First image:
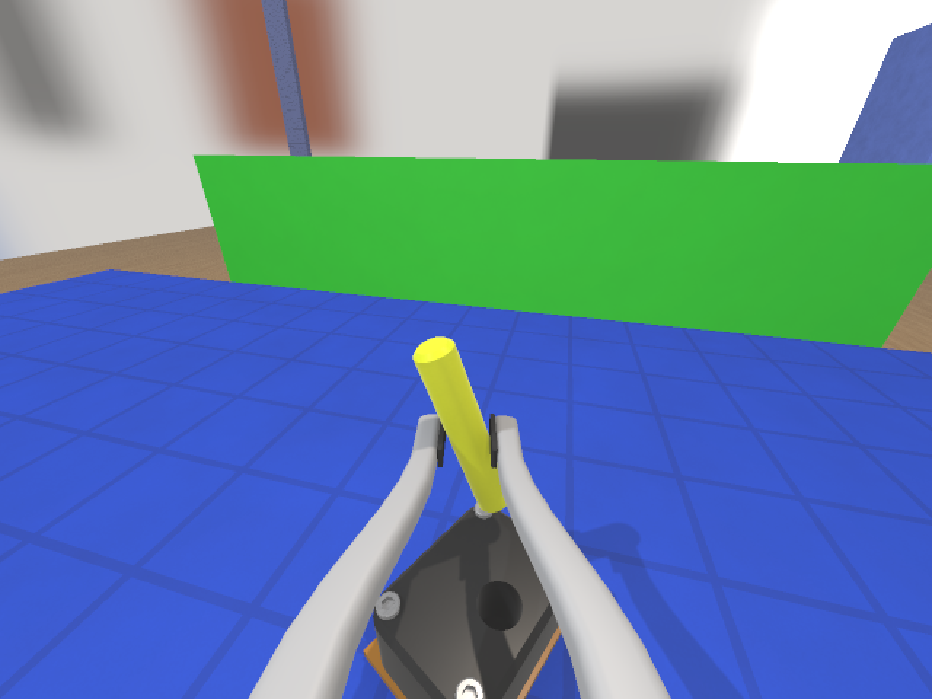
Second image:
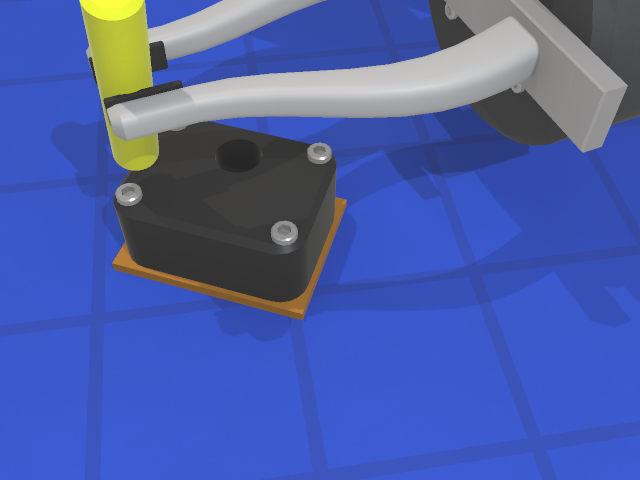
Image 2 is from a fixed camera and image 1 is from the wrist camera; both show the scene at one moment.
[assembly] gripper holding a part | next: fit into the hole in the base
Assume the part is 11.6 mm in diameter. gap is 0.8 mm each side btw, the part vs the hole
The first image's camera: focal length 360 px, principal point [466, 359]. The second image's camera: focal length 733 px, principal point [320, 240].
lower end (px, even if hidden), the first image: [495, 500]
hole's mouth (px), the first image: [499, 604]
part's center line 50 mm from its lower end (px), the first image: [446, 380]
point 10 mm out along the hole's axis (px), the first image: [501, 583]
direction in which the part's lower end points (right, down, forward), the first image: [0.30, 0.83, 0.46]
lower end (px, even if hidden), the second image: [136, 153]
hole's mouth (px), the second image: [238, 155]
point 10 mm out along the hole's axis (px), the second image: [235, 128]
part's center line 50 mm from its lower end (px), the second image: [117, 29]
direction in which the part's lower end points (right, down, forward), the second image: [-0.15, 0.37, 0.91]
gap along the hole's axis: 11.2 mm
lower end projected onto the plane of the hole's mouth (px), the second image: [143, 183]
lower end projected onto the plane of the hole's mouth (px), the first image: [493, 522]

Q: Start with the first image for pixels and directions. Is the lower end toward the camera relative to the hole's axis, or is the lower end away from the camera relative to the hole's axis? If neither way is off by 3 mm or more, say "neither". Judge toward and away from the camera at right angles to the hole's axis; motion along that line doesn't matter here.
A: away

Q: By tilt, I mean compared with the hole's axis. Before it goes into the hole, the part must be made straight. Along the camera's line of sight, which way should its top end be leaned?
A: Away from the camera

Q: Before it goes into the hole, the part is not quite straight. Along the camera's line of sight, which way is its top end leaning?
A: Toward the camera

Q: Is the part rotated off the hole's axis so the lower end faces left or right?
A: right

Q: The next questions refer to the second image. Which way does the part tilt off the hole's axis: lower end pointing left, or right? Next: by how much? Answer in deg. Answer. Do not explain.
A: left, 4 degrees

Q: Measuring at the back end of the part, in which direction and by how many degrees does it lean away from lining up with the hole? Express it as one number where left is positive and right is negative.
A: -4°
